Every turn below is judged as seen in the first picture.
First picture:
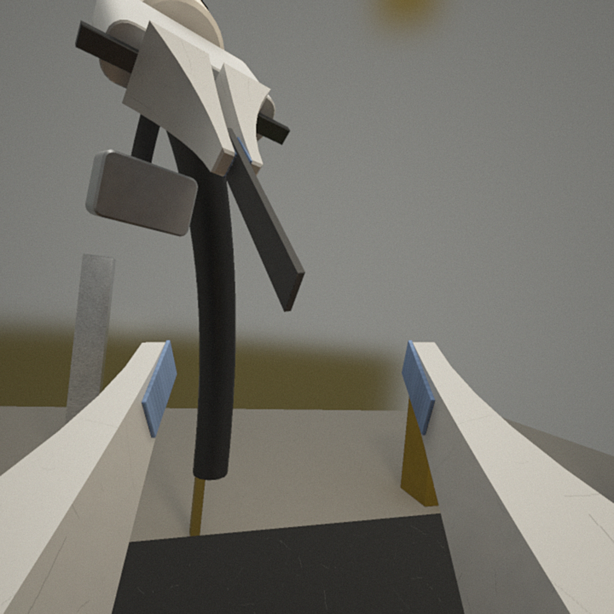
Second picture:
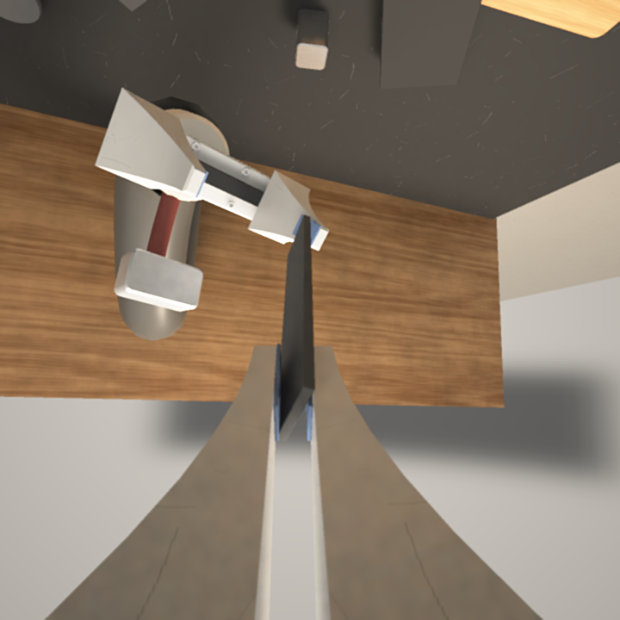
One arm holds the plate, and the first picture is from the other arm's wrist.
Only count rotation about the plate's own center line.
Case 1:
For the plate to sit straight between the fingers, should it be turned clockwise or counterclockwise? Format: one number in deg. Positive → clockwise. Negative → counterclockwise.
20

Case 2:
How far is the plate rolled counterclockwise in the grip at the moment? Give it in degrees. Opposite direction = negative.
20

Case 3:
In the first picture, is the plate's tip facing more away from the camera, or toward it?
Toward

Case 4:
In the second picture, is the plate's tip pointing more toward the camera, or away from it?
Away
